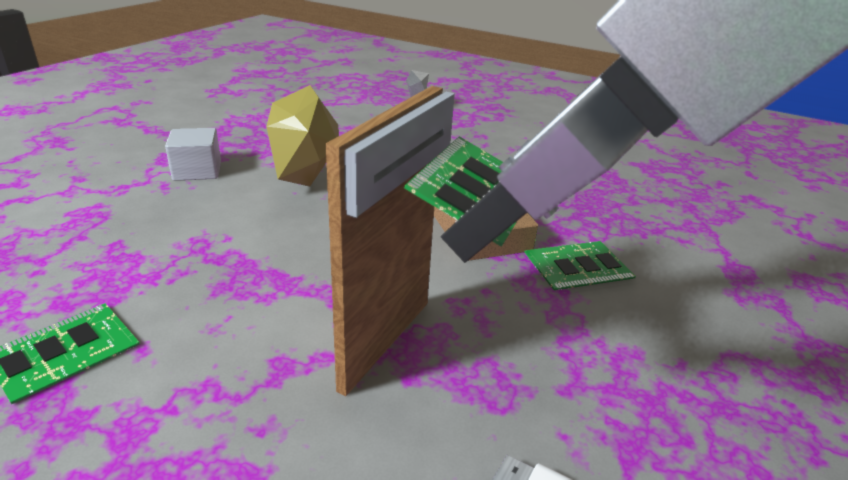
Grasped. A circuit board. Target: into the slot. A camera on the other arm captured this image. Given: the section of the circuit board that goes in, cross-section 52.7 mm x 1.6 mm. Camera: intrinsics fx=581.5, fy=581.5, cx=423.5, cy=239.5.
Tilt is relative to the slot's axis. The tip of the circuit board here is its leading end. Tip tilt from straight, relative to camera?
13° toward the camera.
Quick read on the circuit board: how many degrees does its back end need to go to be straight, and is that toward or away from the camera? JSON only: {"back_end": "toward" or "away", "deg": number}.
{"back_end": "toward", "deg": 13}
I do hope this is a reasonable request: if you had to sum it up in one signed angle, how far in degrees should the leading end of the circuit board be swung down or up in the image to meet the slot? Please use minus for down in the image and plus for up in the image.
-15°
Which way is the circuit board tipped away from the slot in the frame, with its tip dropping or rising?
rising
